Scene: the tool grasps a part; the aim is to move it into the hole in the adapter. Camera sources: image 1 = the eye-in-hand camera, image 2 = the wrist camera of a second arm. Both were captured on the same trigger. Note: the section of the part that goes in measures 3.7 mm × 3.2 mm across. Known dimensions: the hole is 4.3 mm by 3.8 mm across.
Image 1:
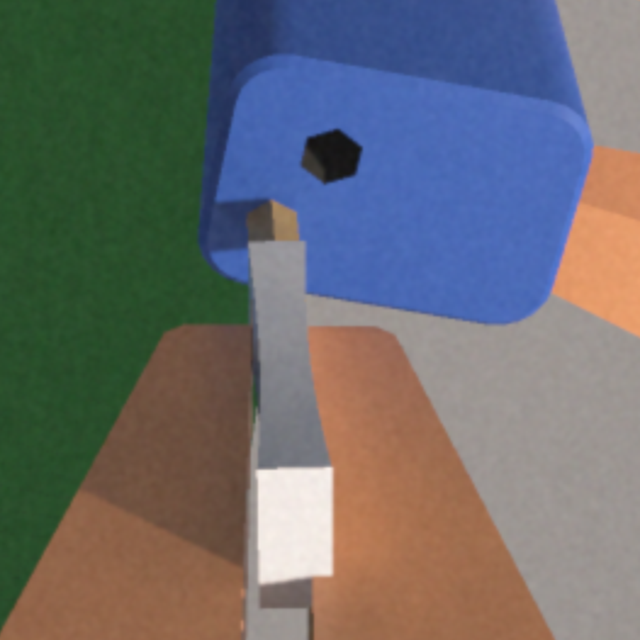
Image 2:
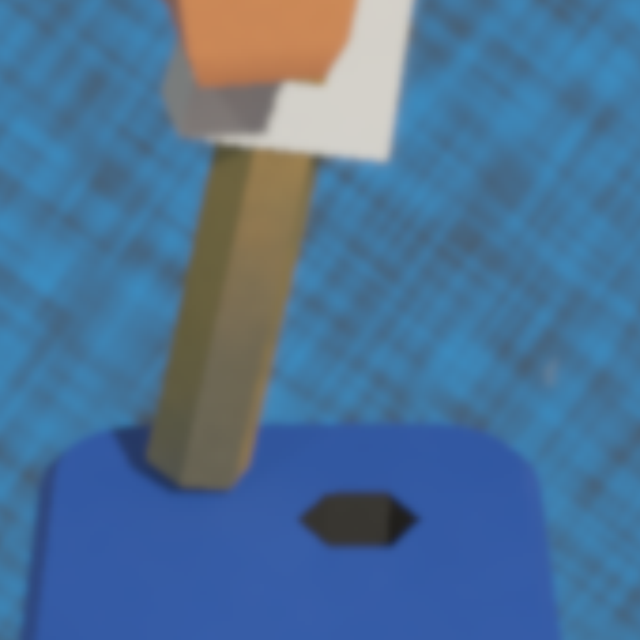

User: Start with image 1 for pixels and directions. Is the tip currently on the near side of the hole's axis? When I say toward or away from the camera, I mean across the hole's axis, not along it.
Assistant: No
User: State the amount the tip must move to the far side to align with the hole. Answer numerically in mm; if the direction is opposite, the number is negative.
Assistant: -4.9
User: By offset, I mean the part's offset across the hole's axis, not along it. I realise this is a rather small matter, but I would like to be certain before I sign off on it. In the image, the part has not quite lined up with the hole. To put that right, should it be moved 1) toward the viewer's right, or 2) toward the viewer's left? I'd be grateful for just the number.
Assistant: 1
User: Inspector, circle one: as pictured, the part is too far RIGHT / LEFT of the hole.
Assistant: Left
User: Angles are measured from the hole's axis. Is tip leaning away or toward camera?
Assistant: away
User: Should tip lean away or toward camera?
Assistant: toward
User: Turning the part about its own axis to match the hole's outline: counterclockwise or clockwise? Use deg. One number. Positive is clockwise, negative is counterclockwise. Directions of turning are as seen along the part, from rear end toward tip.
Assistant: 12
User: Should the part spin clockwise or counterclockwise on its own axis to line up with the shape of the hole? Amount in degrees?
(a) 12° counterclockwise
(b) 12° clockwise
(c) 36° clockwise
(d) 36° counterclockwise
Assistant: b
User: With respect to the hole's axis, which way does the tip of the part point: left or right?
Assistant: Left
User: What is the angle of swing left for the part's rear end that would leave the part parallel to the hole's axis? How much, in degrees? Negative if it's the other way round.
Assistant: 2
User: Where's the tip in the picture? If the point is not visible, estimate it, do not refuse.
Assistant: (271, 225)
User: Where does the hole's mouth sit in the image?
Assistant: (331, 156)
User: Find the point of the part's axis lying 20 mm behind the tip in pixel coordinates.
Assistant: (280, 341)
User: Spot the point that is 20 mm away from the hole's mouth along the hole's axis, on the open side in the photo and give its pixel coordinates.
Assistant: (337, 329)
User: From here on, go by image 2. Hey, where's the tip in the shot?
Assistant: (196, 465)
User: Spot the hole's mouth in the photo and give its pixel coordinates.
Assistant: (358, 519)
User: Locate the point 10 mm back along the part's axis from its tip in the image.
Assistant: (255, 208)
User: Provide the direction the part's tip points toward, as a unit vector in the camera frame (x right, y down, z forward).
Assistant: [-0.21, 0.82, 0.53]
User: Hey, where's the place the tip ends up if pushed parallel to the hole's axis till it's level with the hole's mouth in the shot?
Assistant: (197, 478)
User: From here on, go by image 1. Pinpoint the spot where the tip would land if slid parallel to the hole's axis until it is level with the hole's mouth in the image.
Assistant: (272, 221)
